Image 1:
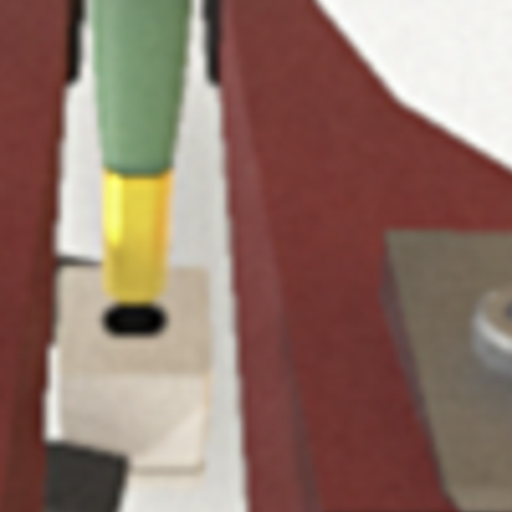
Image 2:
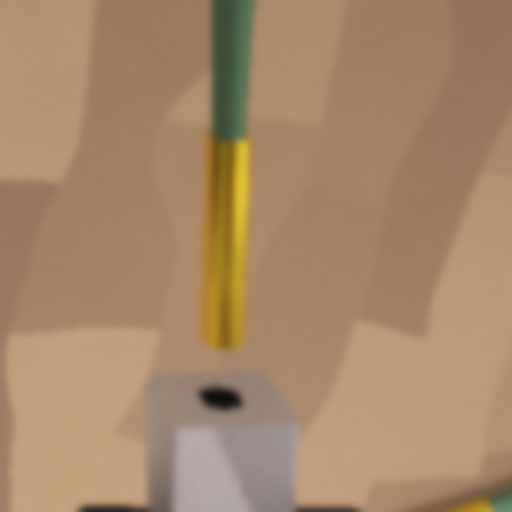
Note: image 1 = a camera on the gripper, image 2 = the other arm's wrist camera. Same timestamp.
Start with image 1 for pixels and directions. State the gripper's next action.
It's lined up and straight, so push it straight in.
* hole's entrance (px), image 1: (134,320)
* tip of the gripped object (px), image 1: (135,285)
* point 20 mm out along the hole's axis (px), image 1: (138,197)
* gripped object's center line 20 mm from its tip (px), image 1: (138,155)
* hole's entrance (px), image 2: (220,398)
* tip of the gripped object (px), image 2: (221,340)
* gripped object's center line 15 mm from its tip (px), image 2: (227,182)
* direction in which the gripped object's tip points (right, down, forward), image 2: [-0.04, 0.89, 0.45]
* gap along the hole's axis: 6 mm
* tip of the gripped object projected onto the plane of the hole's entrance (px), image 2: (220,398)
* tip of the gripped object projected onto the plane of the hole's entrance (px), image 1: (134,319)
